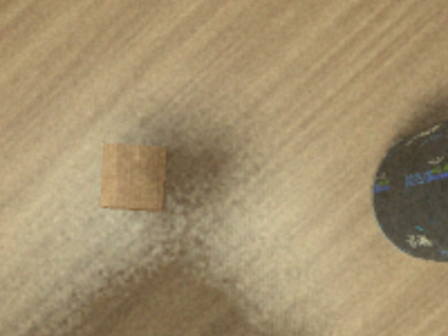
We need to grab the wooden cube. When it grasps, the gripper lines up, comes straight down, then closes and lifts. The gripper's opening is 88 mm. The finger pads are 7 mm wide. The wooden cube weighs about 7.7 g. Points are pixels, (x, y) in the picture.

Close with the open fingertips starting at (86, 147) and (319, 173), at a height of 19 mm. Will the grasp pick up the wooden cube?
No.
